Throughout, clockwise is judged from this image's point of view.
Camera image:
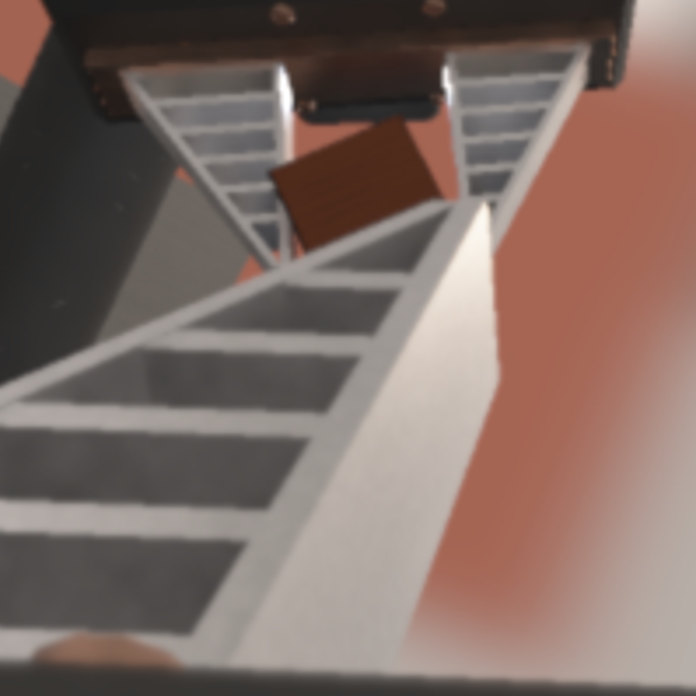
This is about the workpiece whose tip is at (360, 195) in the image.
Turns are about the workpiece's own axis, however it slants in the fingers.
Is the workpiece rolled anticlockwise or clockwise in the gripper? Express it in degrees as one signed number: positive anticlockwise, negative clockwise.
19

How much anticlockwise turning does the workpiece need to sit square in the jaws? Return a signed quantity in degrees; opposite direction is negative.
-19
